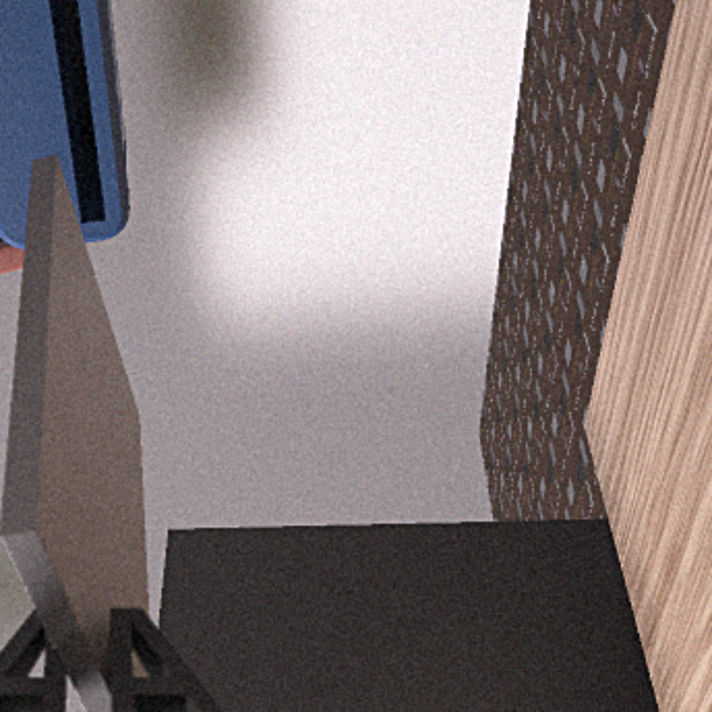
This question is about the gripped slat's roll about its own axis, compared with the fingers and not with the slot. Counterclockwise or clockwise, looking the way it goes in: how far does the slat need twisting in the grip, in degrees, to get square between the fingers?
clockwise, 16 degrees
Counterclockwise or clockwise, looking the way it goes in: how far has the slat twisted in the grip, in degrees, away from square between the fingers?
counterclockwise, 16 degrees
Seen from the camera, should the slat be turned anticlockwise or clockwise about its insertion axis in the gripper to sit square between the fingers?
Clockwise
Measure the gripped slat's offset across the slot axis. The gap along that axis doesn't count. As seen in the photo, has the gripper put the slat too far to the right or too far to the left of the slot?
It has put it too far to the right.
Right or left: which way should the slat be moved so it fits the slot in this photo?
left
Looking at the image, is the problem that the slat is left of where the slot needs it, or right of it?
It's right of it.
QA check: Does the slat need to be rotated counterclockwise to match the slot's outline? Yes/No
No
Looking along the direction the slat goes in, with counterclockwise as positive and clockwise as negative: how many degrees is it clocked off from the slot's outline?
8°
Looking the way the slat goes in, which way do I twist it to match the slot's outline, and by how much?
Clockwise, 8°
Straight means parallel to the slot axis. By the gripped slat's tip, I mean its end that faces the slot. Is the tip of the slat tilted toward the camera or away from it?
toward
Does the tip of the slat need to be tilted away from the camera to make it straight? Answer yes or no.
yes
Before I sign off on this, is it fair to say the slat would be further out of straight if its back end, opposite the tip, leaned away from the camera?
Yes
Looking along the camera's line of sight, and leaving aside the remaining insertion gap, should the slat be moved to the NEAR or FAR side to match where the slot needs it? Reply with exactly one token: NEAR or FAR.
NEAR
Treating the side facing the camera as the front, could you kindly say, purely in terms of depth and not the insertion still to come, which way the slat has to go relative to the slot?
Toward the front
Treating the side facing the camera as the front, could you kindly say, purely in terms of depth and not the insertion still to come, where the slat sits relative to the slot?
Behind it
